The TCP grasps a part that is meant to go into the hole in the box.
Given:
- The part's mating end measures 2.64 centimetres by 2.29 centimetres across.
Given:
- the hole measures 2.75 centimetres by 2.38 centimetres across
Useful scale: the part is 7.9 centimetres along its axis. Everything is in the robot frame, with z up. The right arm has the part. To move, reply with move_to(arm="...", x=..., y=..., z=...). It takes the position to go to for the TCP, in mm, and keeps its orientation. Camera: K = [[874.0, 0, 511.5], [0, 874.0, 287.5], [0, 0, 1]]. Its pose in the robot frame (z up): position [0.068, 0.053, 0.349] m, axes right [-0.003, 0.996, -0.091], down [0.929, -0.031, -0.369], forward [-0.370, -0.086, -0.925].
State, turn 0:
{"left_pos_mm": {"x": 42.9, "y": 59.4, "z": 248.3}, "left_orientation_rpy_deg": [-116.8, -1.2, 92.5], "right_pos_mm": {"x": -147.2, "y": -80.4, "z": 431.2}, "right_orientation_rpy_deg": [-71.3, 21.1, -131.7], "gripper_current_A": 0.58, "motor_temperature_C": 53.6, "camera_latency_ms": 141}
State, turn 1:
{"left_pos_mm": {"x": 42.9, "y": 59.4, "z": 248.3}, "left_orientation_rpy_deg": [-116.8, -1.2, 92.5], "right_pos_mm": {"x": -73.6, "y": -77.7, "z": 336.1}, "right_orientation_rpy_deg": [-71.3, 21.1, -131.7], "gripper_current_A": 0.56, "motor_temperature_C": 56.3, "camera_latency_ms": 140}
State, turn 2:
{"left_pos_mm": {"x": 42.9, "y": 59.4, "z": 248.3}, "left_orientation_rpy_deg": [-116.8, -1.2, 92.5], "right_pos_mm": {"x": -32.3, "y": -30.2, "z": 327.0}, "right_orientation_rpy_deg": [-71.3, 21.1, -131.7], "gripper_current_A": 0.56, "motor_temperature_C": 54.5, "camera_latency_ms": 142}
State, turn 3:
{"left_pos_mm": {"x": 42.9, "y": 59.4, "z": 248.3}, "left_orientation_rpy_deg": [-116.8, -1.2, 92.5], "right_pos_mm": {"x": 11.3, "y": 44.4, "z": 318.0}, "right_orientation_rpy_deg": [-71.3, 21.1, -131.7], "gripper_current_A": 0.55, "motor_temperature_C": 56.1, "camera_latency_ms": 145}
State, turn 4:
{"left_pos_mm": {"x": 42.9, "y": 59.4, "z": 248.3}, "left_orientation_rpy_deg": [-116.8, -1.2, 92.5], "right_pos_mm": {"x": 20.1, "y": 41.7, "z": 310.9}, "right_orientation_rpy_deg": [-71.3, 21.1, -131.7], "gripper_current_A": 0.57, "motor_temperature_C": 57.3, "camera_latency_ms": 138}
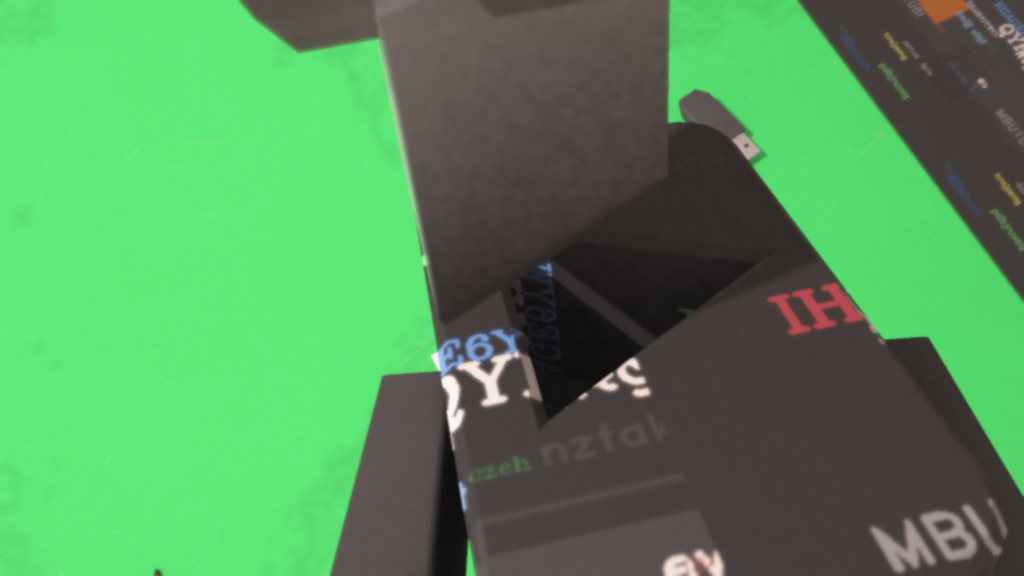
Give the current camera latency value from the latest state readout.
138 ms
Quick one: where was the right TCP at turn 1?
{"x": -73.6, "y": -77.7, "z": 336.1}
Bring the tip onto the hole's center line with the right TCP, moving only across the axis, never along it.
move_to(arm="right", x=20.1, y=49.6, z=311.3)
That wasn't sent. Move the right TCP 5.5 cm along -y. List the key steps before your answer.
Now at {"x": 20.1, "y": 41.7, "z": 310.9}
Move by {"x": 0.0, "y": -55.0, "z": 0.0}
x: 20.1 + 0.0 = 20.1
y: 41.7 - 55.0 = -13.3
z: 310.9 + 0.0 = 310.9
So: move_to(arm="right", x=20.1, y=-13.3, z=310.9)
